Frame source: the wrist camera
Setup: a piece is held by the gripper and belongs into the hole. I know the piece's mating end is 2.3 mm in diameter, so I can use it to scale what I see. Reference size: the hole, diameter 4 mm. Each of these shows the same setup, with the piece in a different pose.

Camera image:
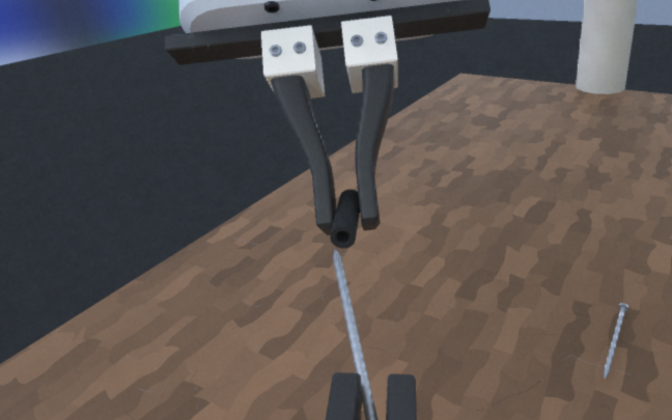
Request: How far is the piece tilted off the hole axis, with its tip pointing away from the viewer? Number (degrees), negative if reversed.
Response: -7
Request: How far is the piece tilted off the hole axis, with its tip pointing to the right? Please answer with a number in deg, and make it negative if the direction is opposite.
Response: -17
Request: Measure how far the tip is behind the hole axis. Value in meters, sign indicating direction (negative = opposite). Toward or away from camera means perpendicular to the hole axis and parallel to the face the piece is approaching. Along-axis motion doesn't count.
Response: -0.0022

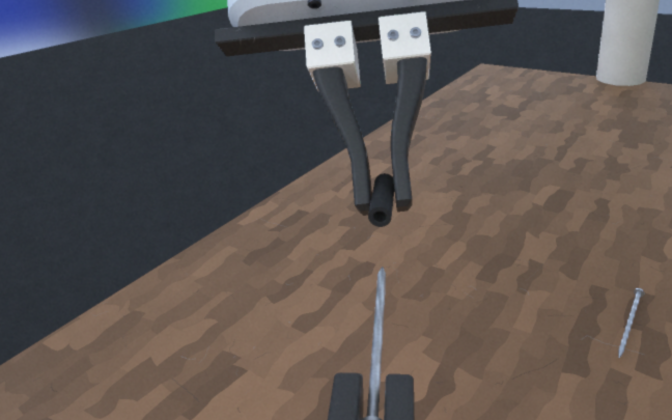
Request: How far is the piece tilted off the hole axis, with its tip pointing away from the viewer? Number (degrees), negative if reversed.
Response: 1
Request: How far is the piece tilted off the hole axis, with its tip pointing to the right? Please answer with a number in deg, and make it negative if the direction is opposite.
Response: -2
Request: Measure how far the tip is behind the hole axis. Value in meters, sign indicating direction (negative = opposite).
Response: 0.0026

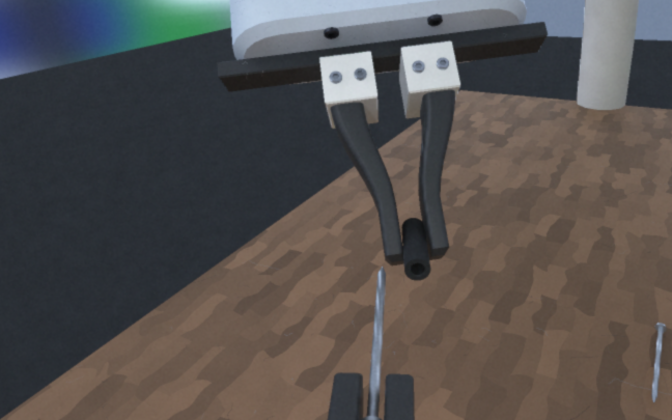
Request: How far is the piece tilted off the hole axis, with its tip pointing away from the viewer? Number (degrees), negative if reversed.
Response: -2
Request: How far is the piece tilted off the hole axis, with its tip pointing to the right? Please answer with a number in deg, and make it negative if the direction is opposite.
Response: 2
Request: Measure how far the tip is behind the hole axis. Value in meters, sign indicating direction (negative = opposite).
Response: -0.0016

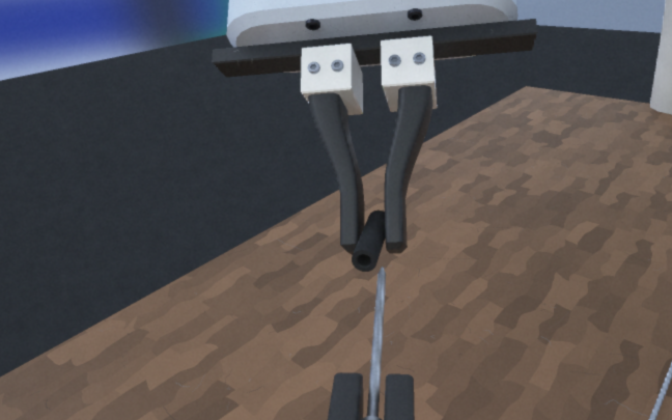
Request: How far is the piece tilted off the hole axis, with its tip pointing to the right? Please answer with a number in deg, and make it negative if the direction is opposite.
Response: -8
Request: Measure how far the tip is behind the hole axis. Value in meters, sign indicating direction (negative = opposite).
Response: -0.0018

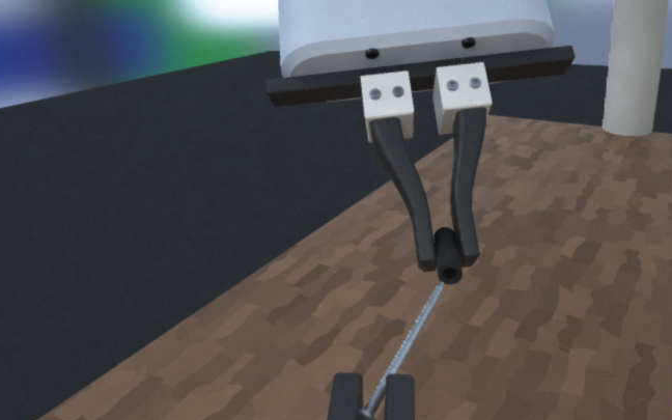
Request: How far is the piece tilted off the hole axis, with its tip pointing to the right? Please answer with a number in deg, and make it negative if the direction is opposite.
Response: 21
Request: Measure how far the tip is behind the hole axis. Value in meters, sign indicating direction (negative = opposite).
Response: -0.0043

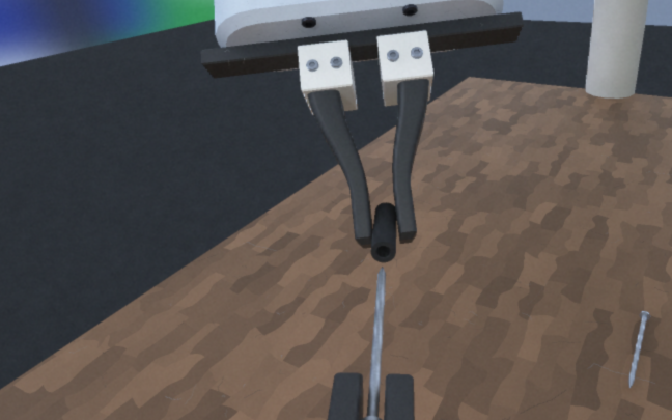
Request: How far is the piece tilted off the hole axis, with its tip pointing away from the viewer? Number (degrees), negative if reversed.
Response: 0
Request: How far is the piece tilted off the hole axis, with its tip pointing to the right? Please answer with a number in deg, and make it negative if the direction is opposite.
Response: 0
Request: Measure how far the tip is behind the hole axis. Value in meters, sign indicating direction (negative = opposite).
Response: 0.0000

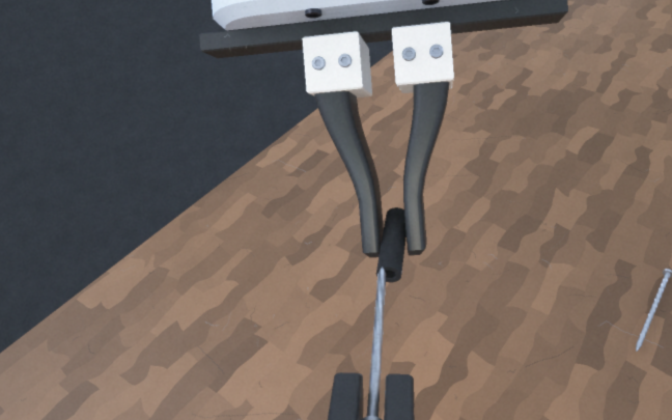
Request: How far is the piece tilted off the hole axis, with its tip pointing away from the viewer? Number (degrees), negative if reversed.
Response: 18
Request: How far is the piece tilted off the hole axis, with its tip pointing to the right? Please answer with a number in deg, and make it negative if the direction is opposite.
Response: -3
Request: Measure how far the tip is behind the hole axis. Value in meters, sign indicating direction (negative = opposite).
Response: -0.0063

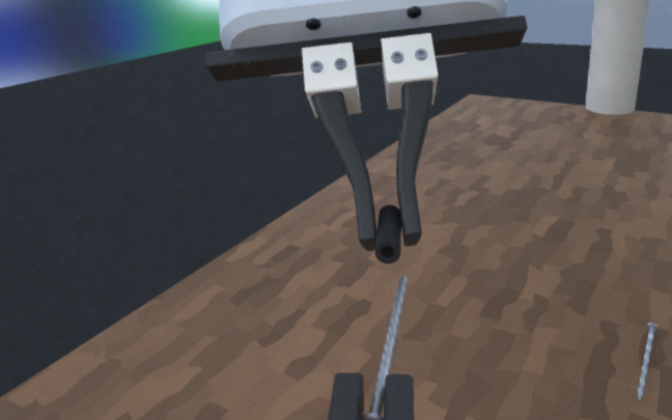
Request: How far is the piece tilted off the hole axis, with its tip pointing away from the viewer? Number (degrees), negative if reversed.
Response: 1
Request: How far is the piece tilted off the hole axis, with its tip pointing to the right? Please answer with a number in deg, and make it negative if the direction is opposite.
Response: 7
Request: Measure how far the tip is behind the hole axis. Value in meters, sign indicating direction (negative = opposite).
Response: 0.0038
